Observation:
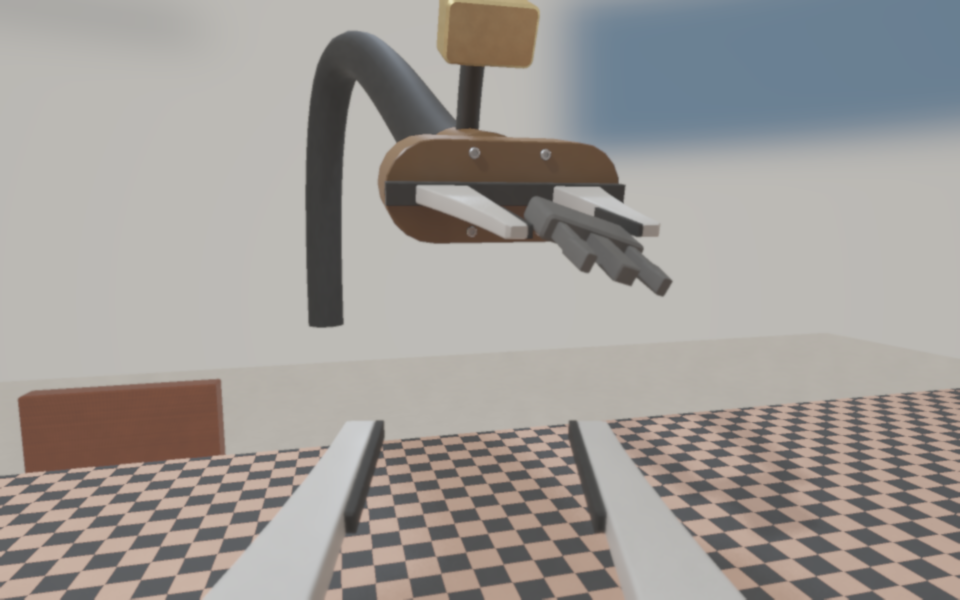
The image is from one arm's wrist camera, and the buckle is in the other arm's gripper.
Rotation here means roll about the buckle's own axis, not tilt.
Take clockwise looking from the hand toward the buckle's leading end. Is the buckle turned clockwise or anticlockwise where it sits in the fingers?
anticlockwise
